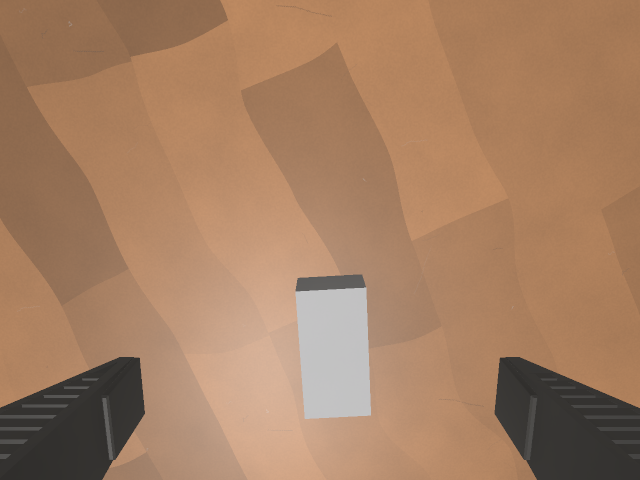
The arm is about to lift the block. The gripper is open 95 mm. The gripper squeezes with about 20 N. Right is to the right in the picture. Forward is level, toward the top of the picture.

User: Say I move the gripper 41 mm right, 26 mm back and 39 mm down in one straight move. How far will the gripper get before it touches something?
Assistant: All the way

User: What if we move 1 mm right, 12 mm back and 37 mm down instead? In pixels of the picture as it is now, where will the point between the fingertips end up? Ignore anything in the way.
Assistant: (322, 359)

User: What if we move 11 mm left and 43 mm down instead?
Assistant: (290, 321)

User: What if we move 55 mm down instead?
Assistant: (319, 310)

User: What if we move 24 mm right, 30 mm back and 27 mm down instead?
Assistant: (388, 422)

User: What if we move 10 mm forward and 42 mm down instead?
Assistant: (319, 296)
